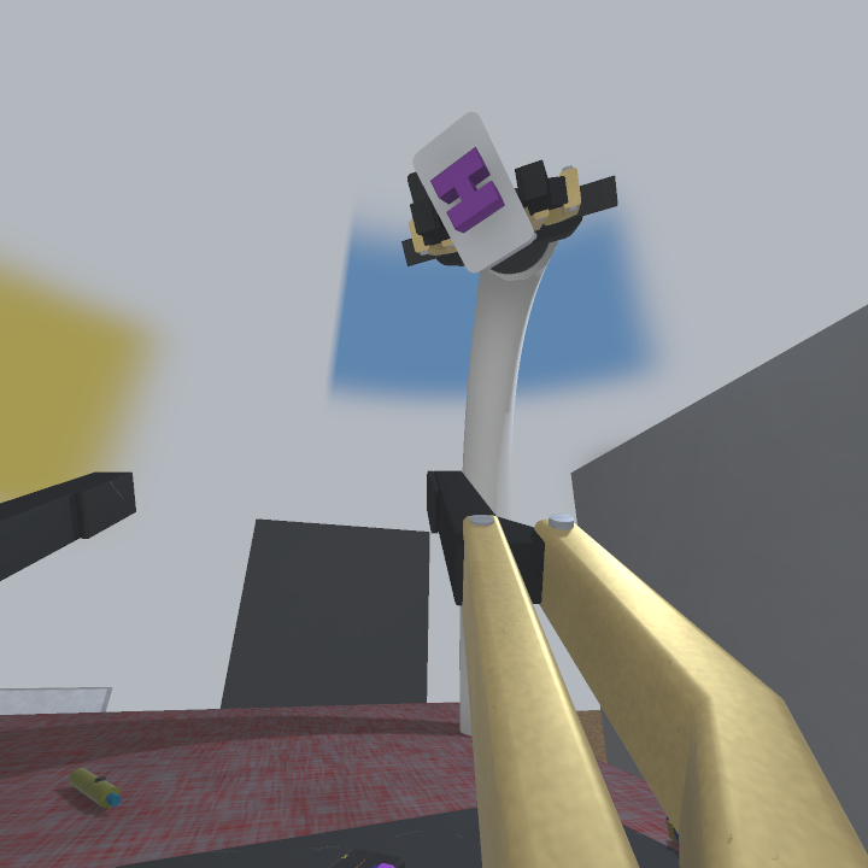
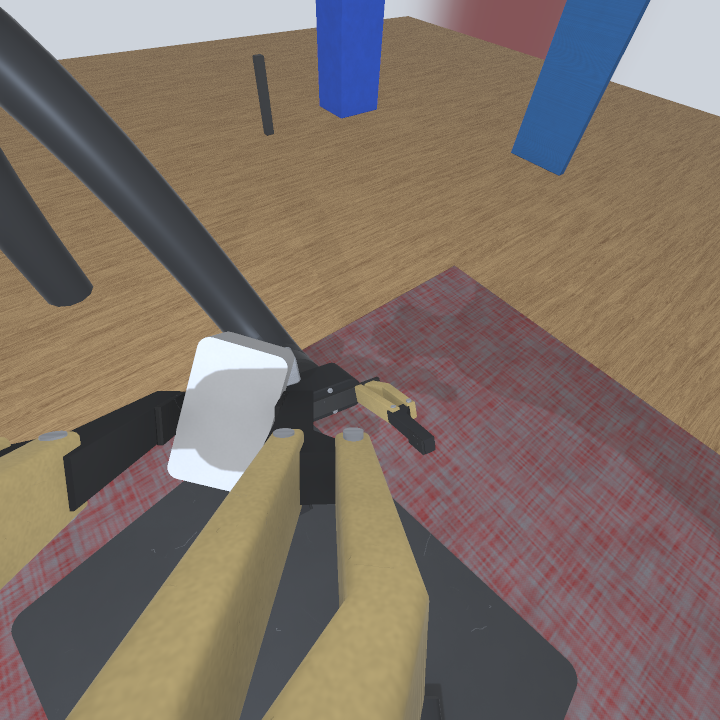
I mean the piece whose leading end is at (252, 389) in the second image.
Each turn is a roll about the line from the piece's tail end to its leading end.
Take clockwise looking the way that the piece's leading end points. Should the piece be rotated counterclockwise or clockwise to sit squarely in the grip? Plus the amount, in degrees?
counterclockwise, 16°

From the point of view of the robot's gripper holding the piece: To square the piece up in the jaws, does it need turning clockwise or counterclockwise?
counterclockwise

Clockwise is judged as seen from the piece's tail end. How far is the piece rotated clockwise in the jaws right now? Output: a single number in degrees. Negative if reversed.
16

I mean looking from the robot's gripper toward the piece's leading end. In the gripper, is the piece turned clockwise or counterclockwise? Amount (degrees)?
clockwise, 16°
